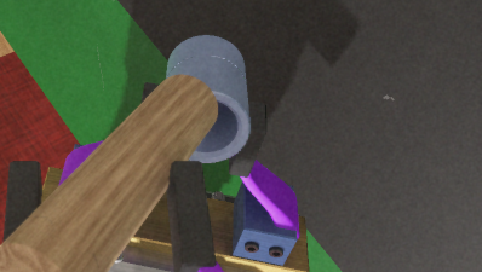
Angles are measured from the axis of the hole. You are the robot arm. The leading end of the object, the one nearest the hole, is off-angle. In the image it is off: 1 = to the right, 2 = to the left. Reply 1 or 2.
1

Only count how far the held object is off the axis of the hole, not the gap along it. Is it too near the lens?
Yes

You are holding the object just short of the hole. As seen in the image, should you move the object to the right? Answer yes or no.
Yes

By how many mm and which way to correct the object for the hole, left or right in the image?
5.1 mm right

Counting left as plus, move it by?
-5.1 mm

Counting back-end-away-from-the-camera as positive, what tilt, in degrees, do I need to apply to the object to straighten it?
6 degrees

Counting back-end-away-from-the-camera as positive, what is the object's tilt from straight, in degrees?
-6 degrees

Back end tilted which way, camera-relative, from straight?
Toward the camera.
